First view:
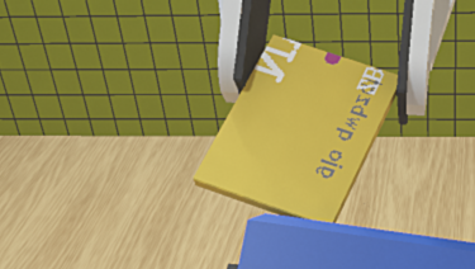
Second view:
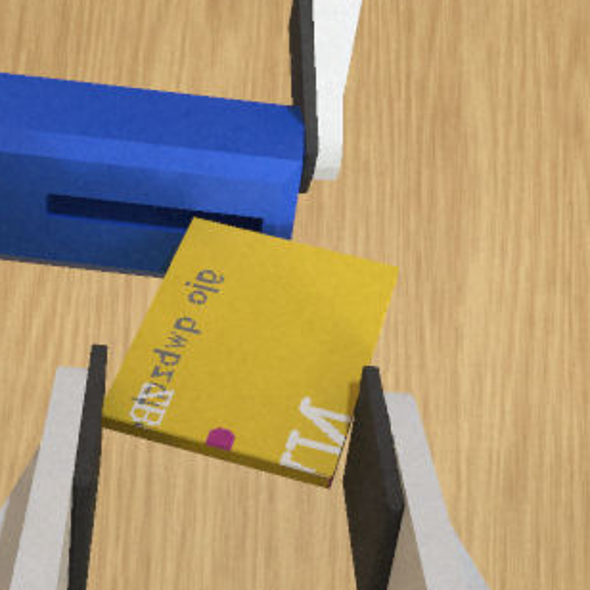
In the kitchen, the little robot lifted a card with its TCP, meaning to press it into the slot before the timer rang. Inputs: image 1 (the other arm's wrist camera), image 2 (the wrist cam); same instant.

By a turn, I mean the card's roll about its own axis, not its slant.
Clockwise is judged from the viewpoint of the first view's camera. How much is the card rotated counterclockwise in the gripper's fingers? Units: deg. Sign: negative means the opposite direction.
-2
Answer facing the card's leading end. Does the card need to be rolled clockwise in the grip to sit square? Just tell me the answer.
no
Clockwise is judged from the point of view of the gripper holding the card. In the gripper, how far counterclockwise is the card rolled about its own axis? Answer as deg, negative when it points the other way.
2
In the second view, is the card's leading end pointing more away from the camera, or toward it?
away
